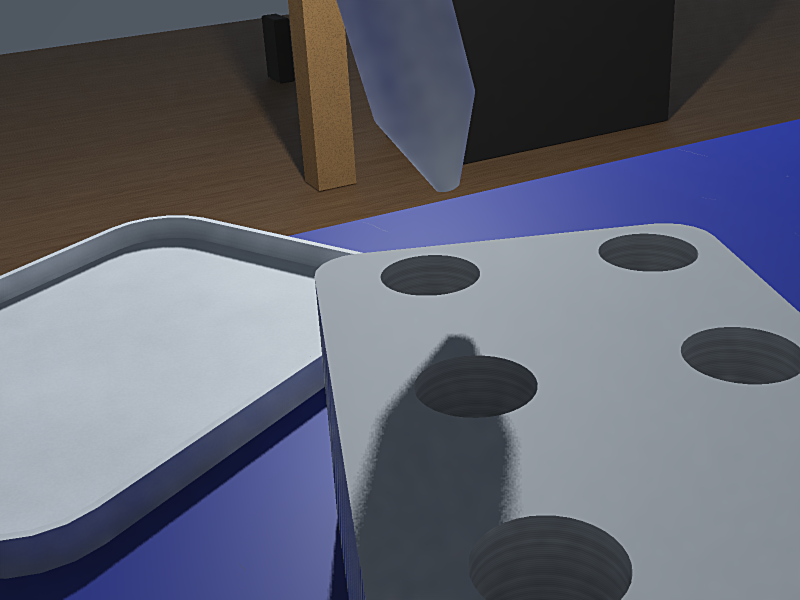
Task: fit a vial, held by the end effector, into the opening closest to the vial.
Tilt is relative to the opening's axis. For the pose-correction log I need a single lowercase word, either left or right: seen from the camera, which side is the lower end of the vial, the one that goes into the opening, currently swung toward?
right

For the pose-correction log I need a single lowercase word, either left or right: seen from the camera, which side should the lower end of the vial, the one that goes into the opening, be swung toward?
left

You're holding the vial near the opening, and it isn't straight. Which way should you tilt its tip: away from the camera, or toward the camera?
toward

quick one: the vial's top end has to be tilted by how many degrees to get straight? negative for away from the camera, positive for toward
-7°

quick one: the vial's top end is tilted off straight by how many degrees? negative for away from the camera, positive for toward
+7°

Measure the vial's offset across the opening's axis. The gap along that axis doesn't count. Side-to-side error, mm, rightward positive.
4.5 mm

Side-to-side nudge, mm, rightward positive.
-4.5 mm
